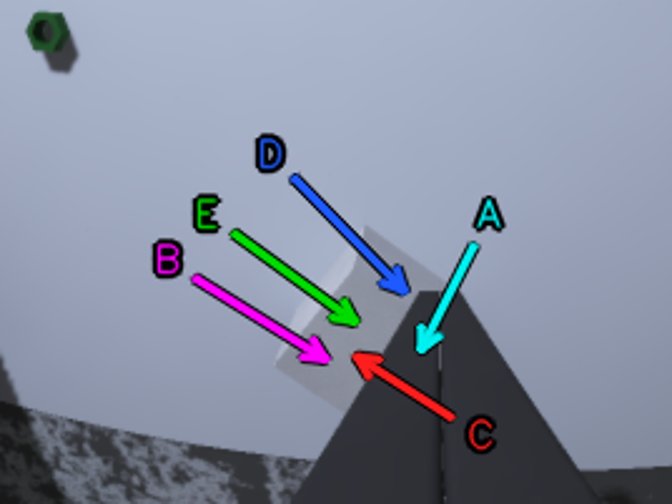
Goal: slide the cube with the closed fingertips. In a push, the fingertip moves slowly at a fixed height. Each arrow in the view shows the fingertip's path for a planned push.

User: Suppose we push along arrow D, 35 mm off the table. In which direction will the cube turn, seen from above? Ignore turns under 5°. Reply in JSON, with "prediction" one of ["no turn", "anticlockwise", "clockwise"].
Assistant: {"prediction": "clockwise"}
